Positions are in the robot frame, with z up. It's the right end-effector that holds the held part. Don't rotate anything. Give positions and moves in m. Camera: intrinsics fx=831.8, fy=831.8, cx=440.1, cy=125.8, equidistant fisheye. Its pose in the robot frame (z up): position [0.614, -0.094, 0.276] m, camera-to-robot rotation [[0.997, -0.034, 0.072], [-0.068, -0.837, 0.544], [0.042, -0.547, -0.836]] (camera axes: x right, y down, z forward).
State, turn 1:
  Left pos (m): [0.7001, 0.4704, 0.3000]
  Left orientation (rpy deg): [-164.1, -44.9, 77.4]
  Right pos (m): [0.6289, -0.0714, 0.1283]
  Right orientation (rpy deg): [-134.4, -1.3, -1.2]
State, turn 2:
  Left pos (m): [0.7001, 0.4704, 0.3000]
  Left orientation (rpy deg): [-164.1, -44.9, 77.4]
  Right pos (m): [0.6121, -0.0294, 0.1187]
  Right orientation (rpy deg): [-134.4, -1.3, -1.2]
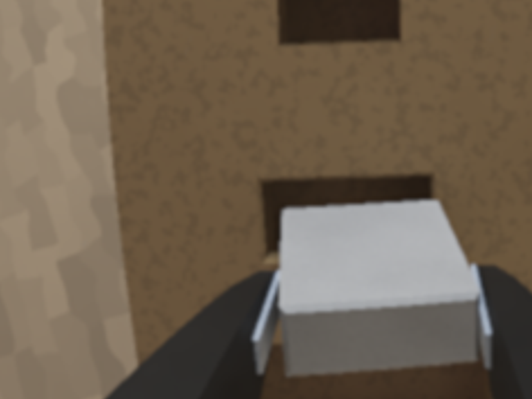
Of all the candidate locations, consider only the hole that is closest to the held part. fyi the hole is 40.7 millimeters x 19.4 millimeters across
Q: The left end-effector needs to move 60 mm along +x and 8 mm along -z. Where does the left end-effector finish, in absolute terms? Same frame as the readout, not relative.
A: [0.7601, 0.4704, 0.2920]
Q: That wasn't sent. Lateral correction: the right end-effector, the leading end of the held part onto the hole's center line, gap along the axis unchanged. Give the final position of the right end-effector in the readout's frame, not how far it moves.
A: [0.6088, -0.0277, 0.1202]
